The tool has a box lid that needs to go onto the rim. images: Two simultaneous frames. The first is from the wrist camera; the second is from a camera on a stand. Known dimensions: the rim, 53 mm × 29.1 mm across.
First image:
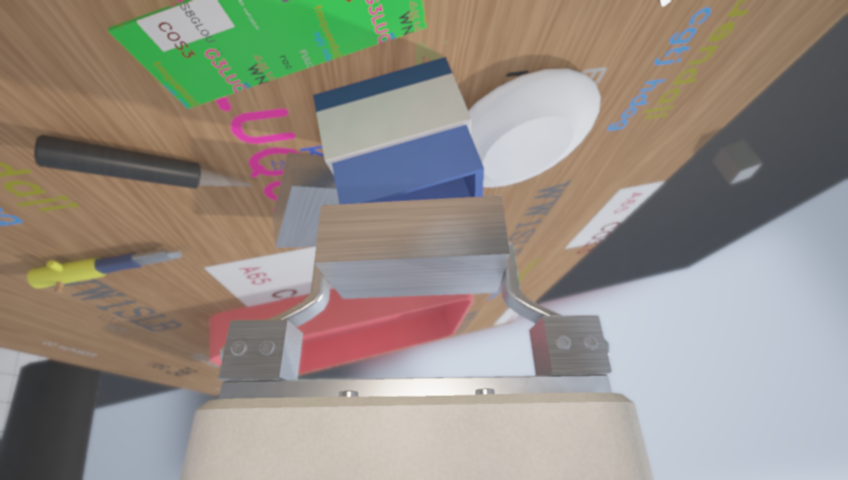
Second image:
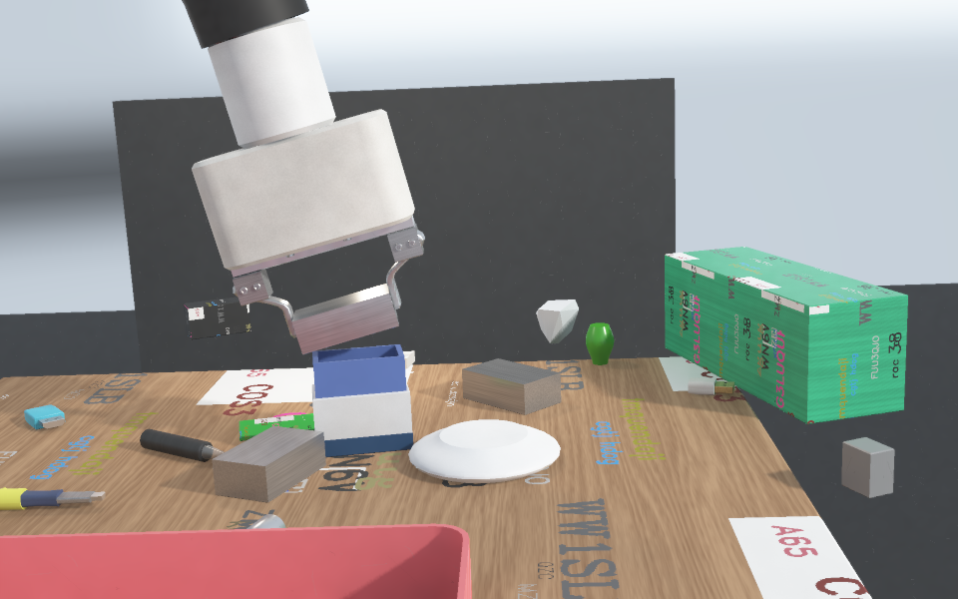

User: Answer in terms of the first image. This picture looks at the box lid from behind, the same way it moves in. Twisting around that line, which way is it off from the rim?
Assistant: Clockwise.
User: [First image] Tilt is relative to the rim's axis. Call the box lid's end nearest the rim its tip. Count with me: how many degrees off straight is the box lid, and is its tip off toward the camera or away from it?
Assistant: 2.3 degrees, away from the camera.
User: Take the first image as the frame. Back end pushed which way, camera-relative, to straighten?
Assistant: Away from the camera.
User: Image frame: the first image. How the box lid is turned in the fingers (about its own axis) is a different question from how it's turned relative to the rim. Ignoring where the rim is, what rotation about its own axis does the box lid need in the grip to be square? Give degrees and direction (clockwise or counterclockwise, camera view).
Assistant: 4.6° clockwise
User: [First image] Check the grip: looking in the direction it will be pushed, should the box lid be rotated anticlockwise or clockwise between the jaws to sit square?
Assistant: It should be rotated clockwise between the jaws.
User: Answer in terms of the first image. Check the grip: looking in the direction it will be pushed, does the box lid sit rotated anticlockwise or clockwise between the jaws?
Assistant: It sits rotated anticlockwise between the jaws.
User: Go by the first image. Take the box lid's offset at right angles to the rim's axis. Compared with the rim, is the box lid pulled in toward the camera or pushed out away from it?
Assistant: Pulled in
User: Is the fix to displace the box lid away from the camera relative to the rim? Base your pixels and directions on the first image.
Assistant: Yes
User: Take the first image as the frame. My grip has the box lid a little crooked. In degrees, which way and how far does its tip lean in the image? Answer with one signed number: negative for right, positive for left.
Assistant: -13.1°
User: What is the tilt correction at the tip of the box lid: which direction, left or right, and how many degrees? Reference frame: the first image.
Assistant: Left, 13.1°
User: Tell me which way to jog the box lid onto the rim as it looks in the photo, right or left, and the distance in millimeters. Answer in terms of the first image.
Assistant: Right, 3 millimeters
